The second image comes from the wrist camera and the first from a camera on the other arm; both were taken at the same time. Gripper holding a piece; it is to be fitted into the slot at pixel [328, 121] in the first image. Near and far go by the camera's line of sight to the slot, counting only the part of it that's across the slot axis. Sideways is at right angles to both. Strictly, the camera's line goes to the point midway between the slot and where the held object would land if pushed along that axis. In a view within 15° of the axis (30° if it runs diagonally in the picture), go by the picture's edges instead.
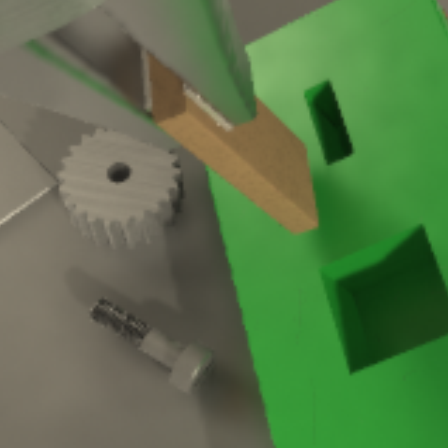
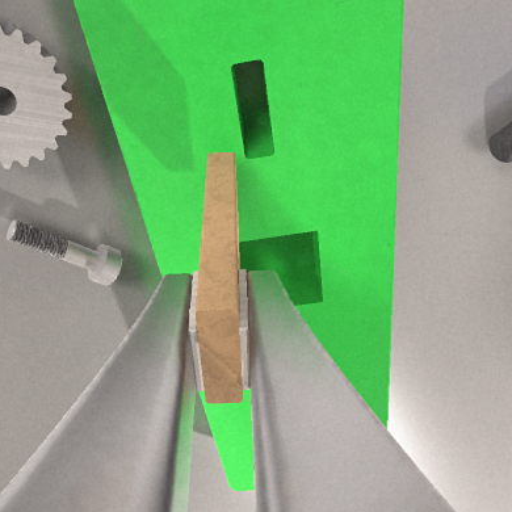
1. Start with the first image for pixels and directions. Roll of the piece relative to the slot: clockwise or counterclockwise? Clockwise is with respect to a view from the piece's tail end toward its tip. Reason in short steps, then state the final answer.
Across its tip, its midline runs from (285, 192) to (312, 184)
Matched to the slot, that would run from (286, 194) to (311, 182)
So it's rolled about 7° clockwise
Answer: Clockwise
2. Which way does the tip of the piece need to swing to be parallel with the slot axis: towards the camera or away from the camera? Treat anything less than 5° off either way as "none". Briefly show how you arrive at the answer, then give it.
If it were straight, the piece would be seen about 33° from end-on
It's seen about 33° from end-on
Its tail end leans 33 - 33 = 0°
Answer: none
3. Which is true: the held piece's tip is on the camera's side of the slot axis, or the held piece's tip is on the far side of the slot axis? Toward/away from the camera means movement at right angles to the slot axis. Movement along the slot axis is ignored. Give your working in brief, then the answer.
The first image: tip at (298, 188), slot at (328, 121)
The second image: tip at (223, 194), slot at (253, 112)
Let g be the gap along the axis, d the offset away from the first image's camera, and s the offset to the right in the first image
s ≈ -15.3 mm
In the first image it looks -6.7 mm out along the axis: 0.57 g + 0.82 d + 0.05 s = -6.7
In the second image it looks 17.4 mm out along the axis: 0.33 g - 0.85 d - 0.4 s = 17.4
Solving: g = 5.6 mm, d = -11.1 mm
Answer: Camera's side
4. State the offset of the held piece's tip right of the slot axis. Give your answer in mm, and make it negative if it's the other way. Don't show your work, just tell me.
-15.3
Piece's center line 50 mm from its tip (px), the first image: (183, 83)
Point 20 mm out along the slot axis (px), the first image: (292, 81)
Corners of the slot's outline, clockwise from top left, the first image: (302, 91), (329, 78), (355, 153), (327, 166)
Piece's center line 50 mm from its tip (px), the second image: (221, 334)
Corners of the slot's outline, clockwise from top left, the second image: (230, 64), (263, 58), (274, 155), (245, 159)
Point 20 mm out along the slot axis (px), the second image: (257, 147)
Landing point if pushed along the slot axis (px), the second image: (224, 184)
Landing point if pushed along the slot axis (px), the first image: (308, 197)
